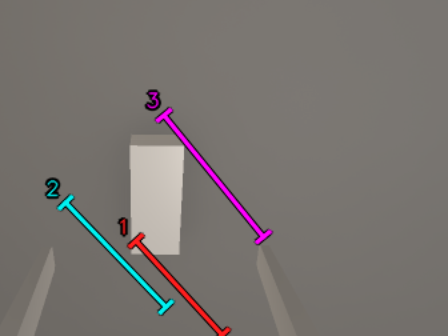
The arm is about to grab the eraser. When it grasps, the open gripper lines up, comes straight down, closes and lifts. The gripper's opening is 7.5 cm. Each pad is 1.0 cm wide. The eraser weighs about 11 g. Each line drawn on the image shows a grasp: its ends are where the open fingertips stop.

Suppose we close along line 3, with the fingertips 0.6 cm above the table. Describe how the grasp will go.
A finger catches its edge, and pushes it aside.
